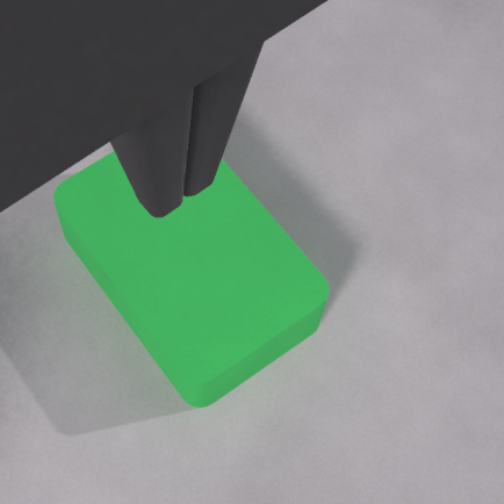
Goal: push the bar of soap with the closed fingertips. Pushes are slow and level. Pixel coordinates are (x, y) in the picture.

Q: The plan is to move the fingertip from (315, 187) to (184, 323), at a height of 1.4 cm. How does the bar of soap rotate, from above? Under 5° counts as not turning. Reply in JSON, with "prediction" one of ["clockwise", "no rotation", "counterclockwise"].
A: {"prediction": "clockwise"}
